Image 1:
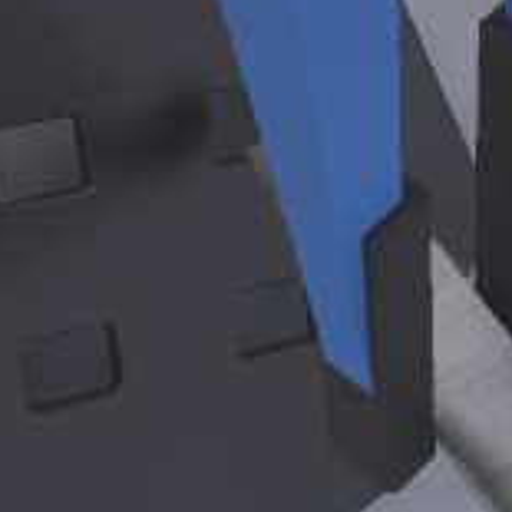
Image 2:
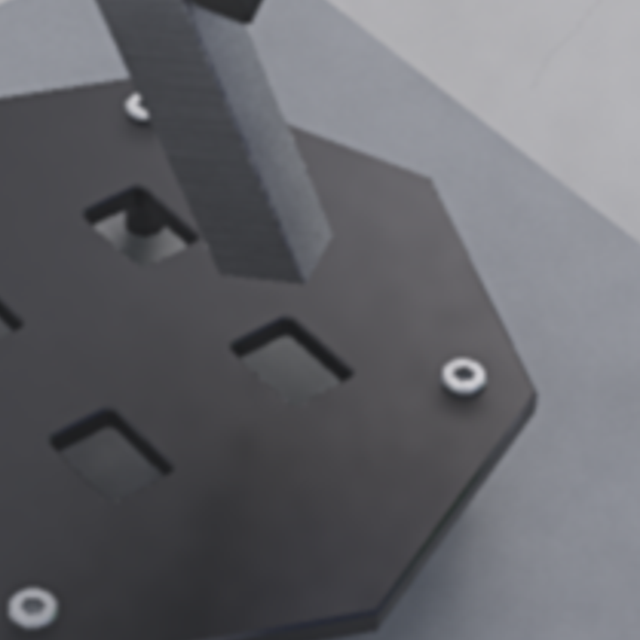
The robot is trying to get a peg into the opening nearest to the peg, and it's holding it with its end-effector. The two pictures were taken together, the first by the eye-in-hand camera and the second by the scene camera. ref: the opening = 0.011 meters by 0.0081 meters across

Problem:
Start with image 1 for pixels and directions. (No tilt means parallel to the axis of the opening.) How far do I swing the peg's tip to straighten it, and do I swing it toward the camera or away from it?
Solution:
4.2°, toward the camera
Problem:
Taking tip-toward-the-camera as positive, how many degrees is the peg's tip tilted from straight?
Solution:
-4.2 degrees
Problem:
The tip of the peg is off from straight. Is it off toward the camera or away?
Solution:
away
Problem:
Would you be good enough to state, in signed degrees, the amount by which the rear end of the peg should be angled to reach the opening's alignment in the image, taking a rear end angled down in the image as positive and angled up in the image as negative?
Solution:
-19.6°
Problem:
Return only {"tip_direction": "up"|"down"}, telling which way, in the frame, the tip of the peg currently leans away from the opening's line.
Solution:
{"tip_direction": "up"}
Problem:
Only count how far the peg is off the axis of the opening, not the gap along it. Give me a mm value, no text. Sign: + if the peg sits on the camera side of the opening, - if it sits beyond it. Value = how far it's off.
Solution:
1.5
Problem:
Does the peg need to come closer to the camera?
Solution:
No.
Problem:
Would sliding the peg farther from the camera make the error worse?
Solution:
No
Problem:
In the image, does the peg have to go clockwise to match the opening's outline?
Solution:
Yes.
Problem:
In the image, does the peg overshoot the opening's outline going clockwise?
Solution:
No.
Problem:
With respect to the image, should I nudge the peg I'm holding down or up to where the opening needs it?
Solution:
up
